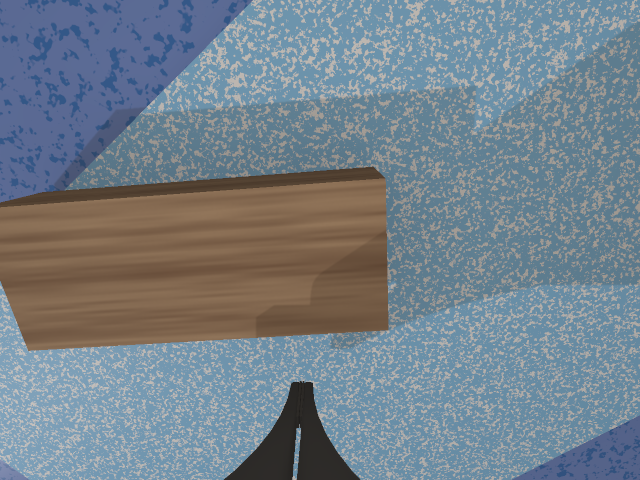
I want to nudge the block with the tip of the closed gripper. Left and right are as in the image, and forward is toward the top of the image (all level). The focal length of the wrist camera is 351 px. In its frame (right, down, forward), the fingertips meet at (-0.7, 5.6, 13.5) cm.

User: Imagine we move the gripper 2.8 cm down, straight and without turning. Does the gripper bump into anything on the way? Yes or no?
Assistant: Yes
